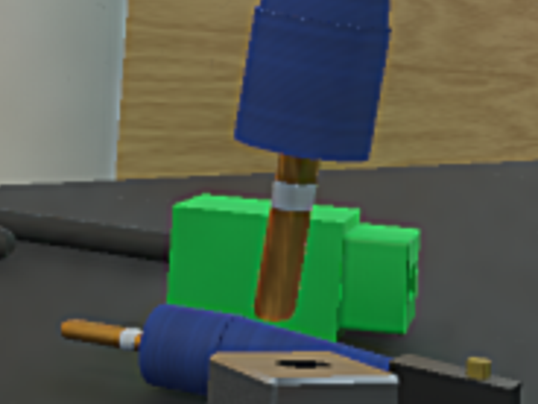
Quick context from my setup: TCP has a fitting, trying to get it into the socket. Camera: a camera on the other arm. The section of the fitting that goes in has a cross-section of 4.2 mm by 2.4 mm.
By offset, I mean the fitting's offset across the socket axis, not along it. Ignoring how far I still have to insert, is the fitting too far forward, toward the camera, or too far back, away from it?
It's too far back.

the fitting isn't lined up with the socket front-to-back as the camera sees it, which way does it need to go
forward, toward the camera

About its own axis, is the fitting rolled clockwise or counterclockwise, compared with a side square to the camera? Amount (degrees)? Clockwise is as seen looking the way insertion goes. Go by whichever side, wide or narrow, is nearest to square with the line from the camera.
33° clockwise

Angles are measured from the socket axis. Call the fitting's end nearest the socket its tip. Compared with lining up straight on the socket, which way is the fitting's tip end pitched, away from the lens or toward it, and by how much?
Away from the lens, 4°

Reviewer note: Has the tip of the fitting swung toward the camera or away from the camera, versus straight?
The tip has swung 4° away from the camera.

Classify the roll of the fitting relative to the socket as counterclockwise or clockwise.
Counterclockwise

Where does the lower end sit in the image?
(273, 317)

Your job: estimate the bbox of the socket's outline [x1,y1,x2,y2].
[274, 360, 331, 368]

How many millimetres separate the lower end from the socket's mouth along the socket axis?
2.8 mm

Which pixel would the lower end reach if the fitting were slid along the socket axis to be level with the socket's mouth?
(270, 352)
